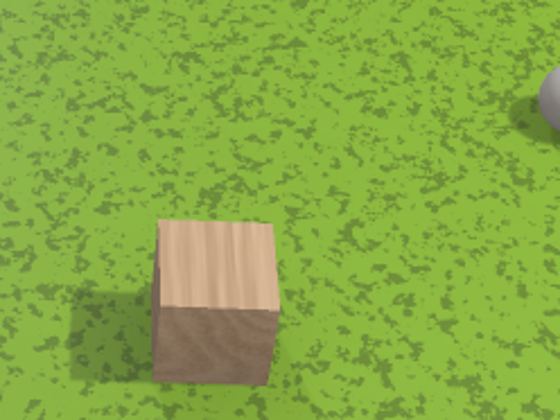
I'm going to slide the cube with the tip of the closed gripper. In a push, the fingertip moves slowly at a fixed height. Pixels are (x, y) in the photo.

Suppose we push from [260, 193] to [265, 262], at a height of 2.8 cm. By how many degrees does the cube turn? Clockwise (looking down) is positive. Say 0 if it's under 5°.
34
